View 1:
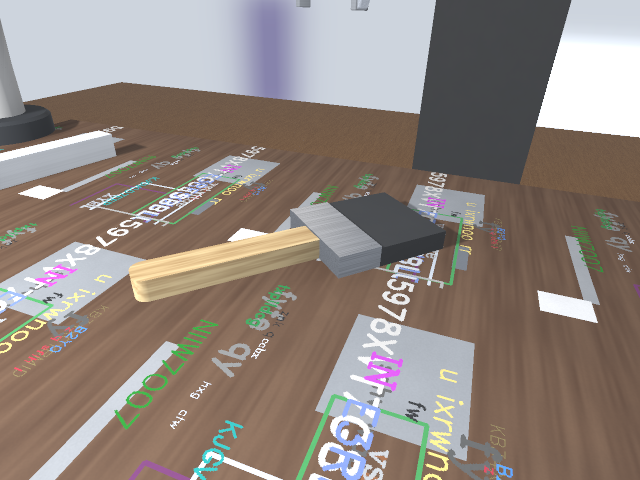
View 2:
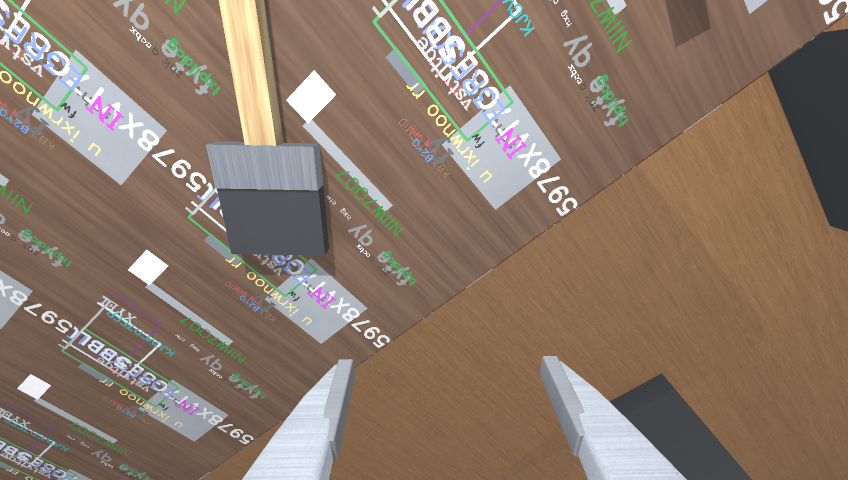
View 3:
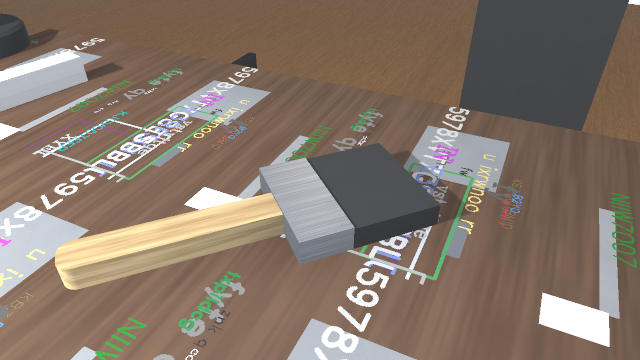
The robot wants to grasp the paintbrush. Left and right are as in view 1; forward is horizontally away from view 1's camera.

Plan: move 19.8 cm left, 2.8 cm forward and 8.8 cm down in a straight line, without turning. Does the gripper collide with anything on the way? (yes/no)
no
